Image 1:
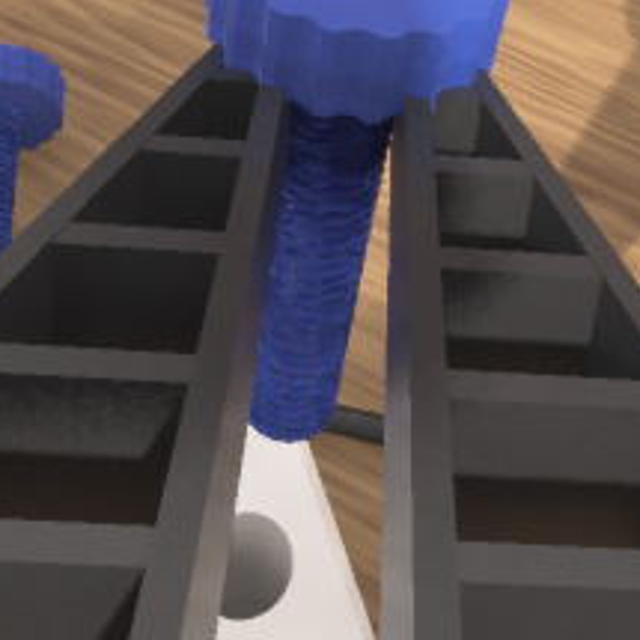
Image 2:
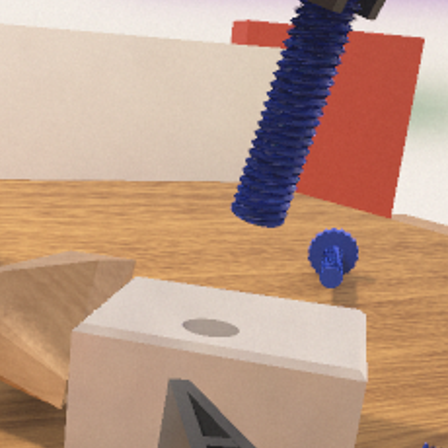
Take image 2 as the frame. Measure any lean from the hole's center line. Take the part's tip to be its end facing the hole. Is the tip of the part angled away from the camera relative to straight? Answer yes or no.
yes
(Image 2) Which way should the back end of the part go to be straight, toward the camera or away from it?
Away from the camera, by 10°.
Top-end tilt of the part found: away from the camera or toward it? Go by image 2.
The top end is tilted 10° toward the camera.
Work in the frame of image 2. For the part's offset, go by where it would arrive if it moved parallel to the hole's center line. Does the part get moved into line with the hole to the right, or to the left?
left
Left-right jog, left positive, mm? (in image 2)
6.9 mm
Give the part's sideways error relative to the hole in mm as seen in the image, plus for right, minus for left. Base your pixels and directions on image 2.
+6.9 mm
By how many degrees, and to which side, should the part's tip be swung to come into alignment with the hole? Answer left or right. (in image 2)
10 degrees, right
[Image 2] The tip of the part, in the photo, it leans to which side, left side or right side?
left
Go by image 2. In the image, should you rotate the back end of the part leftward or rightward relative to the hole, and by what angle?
Leftward, 10°
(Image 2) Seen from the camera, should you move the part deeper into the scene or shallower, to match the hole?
Deeper
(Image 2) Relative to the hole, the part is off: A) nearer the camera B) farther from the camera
A
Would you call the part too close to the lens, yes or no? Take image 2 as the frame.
Yes
